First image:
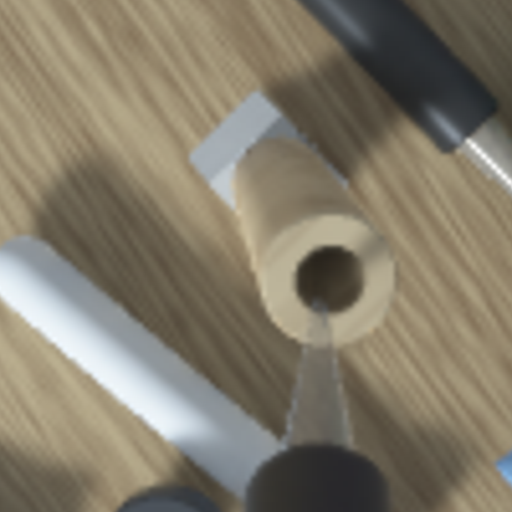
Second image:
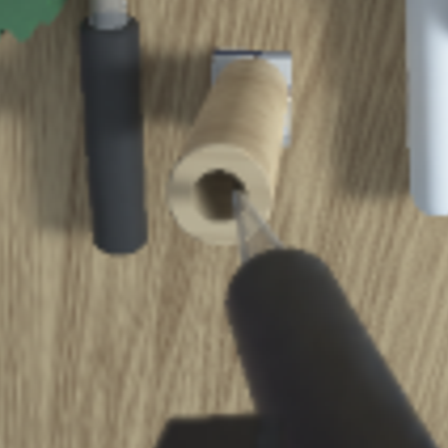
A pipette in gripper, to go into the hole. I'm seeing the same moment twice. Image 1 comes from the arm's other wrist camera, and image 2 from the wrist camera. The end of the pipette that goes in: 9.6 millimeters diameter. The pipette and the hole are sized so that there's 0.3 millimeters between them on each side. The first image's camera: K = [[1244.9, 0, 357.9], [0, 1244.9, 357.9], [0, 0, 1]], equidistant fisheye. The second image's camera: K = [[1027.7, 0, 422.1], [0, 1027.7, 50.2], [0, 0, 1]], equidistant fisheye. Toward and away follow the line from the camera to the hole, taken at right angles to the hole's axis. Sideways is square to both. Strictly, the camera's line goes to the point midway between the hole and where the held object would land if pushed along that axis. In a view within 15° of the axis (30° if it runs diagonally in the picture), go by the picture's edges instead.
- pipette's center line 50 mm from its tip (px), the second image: (284, 304)

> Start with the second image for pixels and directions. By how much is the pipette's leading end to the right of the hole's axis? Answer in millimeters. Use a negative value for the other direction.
3
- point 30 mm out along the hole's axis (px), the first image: (362, 344)
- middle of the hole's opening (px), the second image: (219, 196)
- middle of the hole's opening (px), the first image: (329, 280)
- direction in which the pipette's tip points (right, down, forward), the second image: [-0.29, -0.16, 0.94]

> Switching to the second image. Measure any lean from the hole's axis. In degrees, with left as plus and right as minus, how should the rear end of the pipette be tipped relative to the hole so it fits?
+10.8°

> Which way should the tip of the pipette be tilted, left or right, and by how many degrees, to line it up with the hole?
Right, 10.8 degrees
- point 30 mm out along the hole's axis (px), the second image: (199, 261)
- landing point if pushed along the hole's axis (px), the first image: (317, 302)
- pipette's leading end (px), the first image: (319, 305)

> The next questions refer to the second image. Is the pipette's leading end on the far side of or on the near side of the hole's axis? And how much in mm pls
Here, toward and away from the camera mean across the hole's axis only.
near side, 2 mm
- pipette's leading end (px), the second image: (237, 194)
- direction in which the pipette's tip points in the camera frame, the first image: [-0.03, -0.46, 0.89]
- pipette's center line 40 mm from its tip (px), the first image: (318, 460)

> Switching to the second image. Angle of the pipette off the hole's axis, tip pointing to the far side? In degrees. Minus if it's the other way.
5.1
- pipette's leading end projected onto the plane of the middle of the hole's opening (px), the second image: (238, 191)

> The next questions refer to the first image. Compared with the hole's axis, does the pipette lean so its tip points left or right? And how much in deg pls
right, 10.4 degrees

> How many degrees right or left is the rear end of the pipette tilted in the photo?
10.4° left.

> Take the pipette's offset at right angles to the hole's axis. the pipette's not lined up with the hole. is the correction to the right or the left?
to the right

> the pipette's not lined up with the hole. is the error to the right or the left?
to the left
